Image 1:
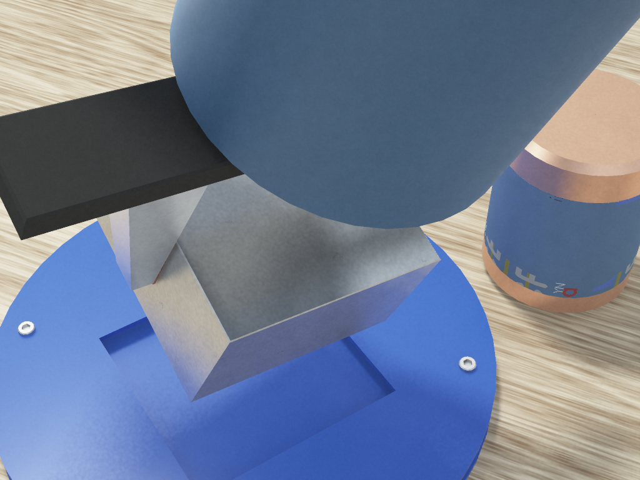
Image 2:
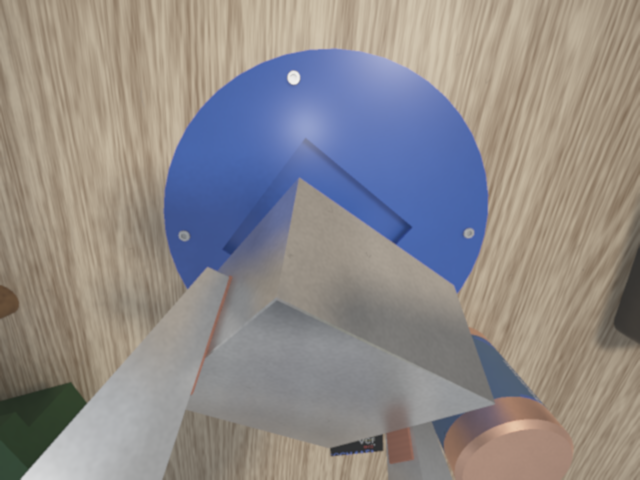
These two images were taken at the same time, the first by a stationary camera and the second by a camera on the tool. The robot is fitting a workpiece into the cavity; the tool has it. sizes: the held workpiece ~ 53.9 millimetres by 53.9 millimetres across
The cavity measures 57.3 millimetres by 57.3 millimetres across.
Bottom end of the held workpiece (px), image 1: (239, 261)
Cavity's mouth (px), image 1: (244, 363)
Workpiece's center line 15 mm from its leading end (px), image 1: (257, 229)
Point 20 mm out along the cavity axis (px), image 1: (240, 315)
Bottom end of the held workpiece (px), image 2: (319, 289)
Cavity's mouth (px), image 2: (317, 238)
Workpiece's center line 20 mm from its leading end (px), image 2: (315, 353)
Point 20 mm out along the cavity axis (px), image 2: (319, 257)
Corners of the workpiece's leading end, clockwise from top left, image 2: (299, 176), (453, 284), (331, 351), (197, 292)
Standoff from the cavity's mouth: 40.8 mm
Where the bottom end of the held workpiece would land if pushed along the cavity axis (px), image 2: (315, 240)
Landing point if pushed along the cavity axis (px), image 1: (247, 367)

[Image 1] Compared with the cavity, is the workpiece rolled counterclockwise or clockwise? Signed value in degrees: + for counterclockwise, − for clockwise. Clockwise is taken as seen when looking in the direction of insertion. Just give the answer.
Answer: 0

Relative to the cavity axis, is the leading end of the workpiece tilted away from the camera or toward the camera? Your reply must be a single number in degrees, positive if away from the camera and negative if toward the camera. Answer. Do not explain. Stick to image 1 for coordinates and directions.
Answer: 15

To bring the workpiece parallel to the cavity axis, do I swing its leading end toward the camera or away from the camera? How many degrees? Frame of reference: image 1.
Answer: 15° toward

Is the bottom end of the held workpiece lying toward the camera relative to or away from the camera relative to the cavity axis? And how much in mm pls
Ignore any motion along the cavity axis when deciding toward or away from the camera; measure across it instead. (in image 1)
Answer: 1.2 mm toward

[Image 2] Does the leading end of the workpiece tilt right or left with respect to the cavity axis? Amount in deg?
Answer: 7° right

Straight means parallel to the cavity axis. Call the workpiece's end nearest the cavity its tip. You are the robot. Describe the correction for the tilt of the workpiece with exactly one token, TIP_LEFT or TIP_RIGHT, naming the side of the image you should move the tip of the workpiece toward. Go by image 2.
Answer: TIP_LEFT
